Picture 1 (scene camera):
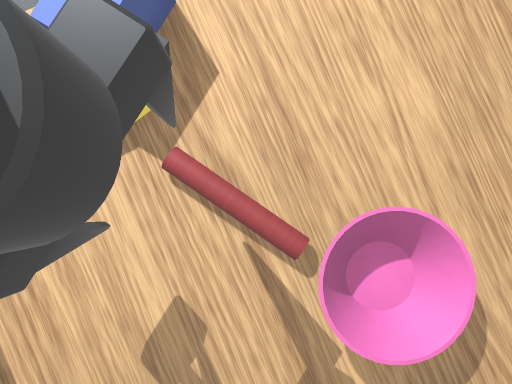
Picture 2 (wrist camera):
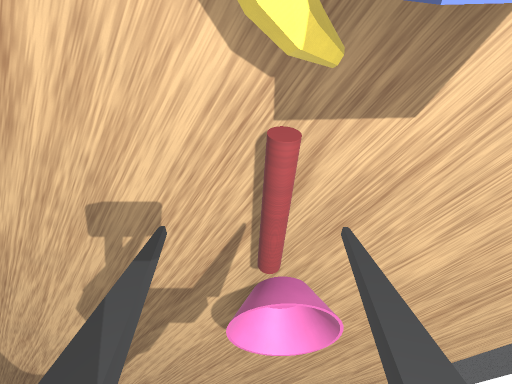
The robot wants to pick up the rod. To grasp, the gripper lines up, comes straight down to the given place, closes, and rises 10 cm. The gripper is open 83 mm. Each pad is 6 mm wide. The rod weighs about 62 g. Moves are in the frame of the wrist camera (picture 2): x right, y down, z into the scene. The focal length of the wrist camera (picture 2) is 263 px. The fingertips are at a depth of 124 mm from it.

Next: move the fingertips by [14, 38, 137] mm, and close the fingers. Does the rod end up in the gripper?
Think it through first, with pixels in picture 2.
Open fingertips: [227, 248] and [310, 249]
Their height above the table: 12 mm
Way in: clear.
The fingers overlap it by 12 mm from their tips.
Width at the pads: 23 mm
Once gripped, the pads press on it head-on.
Weight: about 62 g
Center of mass: [275, 212], 50 mm horizontally from the middle of where it's gripped
The pads can hold that.
Answer: Yes.
